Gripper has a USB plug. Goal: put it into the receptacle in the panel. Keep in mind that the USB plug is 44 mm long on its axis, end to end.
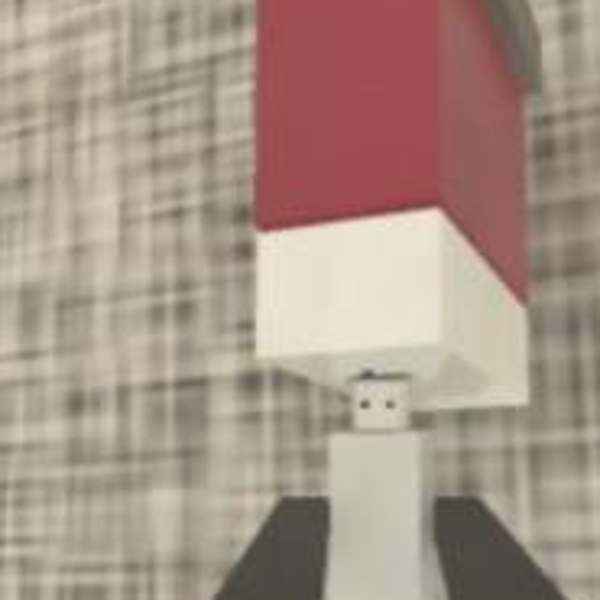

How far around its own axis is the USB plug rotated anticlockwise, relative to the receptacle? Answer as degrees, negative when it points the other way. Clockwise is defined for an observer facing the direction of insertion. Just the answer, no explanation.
1
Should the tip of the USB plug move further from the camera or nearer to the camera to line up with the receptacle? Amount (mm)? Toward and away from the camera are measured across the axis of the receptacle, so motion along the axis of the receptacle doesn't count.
Hard to tell from this view: probably between 9.0 mm nearer and 2.0 mm further. A closer look or another angle would help.
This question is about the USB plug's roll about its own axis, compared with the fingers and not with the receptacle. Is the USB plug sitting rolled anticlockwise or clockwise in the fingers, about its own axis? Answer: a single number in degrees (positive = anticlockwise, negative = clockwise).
23
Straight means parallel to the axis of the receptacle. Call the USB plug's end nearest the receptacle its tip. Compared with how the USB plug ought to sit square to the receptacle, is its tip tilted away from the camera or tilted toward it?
Toward it
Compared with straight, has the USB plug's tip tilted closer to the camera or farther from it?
Closer to the camera.
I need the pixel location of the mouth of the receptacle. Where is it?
[379, 377]
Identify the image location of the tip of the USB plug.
[380, 379]
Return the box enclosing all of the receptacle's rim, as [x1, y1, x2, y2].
[349, 373, 410, 380]
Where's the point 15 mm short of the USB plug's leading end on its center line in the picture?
[381, 492]
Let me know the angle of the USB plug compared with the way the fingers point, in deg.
78°
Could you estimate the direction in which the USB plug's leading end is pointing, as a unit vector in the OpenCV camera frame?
[0.00, -1.00, 0.02]
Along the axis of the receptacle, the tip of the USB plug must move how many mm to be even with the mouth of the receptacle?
0.4 mm
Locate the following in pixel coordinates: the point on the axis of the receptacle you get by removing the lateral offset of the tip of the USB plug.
[379, 379]
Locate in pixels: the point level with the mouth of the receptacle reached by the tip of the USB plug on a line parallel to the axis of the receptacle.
[380, 376]
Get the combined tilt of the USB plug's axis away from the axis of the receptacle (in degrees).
7°
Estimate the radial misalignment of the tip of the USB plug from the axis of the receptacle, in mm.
0.1 mm
